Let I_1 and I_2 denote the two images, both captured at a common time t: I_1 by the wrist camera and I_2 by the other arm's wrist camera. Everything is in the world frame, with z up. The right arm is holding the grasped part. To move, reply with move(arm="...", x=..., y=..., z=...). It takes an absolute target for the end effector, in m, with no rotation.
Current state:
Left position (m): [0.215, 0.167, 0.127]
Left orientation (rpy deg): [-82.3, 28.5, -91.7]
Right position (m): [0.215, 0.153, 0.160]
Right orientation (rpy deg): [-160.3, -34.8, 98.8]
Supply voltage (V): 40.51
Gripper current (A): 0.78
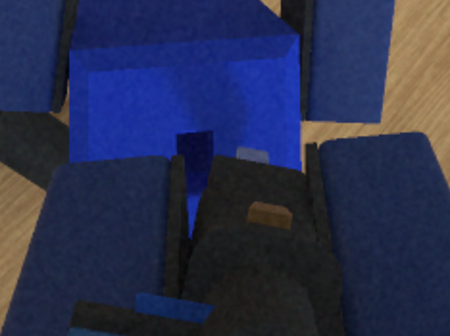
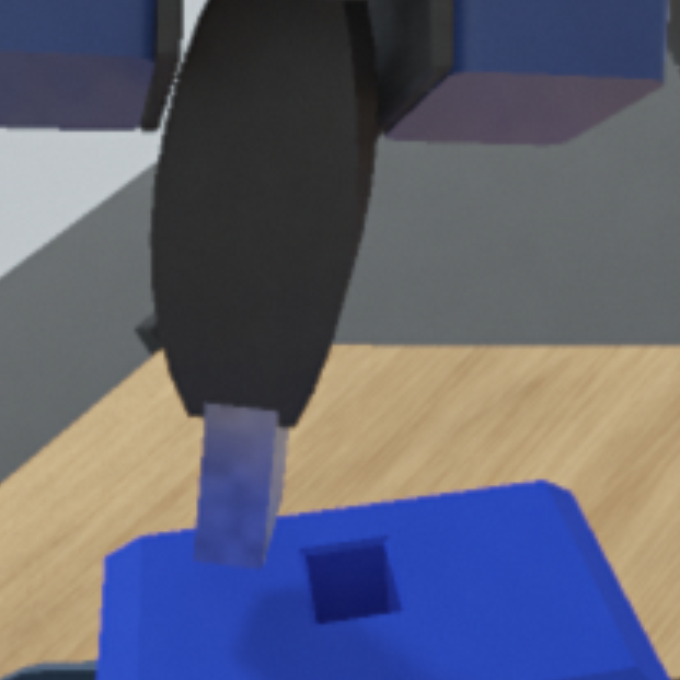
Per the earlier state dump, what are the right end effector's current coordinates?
[0.215, 0.153, 0.160]
